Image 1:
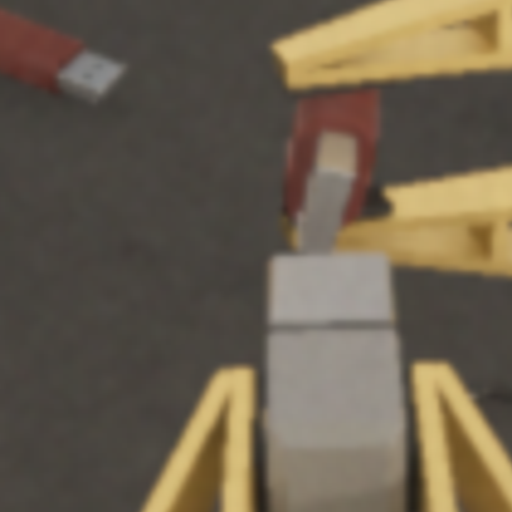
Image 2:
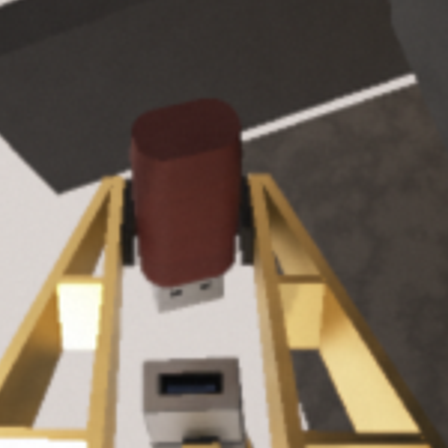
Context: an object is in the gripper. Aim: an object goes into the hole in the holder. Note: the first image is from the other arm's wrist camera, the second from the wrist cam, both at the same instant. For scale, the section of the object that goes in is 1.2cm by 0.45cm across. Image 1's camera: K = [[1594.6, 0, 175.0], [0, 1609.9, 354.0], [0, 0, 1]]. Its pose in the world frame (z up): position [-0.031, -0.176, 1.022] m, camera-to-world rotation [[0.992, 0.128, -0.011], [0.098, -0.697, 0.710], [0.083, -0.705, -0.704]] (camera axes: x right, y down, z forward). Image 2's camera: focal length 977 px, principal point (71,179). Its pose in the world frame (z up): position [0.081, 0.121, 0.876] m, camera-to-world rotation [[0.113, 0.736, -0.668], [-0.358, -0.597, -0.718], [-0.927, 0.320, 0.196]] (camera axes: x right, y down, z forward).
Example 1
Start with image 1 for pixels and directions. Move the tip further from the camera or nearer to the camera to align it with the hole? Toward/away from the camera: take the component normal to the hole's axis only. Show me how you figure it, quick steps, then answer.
Image 1: tip at (324,214), hole at (330,333)
Image 2: tip at (187,296), hole at (190,383)
Let g be the gap along the axis, d the offset away from image 1's camera, and s the offset to the right in image 1
s ≈ -0.2 mm
In image 1 it looks 14.5 mm out along the axis: 0.54 g - 0.84 d = 14.5
In image 2 it looks 2.1 mm across the axis (right is positive): 0.99 d - 0.14 s = 2.1
Solving: g = 30.1 mm, d = 2.1 mm
=> Nearer
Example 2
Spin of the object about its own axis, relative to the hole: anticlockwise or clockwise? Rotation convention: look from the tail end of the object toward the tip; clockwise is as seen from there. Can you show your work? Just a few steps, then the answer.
Across its tip, its midline runs from (306,210) to (342,219)
Matched to the hole, that would run from (305,215) to (342,214)
So it's rolled about 15° anticlockwise
=> Anticlockwise
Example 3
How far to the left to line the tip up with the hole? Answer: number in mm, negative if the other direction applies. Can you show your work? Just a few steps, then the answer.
Tip at (324,214), hole at (330,333)
Gap along the axis ≈ 29.9 mm
Pushed straight in, it lands at (329,350)
Its miss has a component of 2.3 px to the left
Scale that way ≈ 9.43 px/mm
Offset = 2.3 / 9.43 = 0.2 mm
=> -0.2
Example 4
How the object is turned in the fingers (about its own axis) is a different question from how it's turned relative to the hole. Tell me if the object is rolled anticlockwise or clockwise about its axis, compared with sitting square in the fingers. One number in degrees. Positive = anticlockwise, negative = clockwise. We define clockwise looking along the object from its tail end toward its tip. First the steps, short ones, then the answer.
Across its tip, its midline runs from (306,210) to (342,219)
Square in the fingers, that would run from (305,215) to (342,214)
So it's rolled about 15° anticlockwise
=> +15
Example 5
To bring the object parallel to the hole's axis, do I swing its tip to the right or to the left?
Right
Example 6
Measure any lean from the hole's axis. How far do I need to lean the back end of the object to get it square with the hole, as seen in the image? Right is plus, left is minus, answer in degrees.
-3°
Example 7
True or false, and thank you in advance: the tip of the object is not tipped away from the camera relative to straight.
True
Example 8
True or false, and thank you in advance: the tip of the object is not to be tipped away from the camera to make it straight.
False
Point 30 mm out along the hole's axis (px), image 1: (325,199)
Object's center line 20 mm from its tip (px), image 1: (330,153)
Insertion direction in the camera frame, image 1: [-0.06, 0.55, -0.83]
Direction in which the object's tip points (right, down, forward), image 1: [-0.12, 0.48, -0.87]
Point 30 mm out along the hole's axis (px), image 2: (175,297)
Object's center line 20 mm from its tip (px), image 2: (186,231)
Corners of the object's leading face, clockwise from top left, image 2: (151,293), (216,278), (223,299), (158,314)
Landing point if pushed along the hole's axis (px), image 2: (200,382)
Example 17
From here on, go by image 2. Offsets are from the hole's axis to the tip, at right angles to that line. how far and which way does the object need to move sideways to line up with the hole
2.1 mm left
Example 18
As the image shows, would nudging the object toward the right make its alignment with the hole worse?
Yes
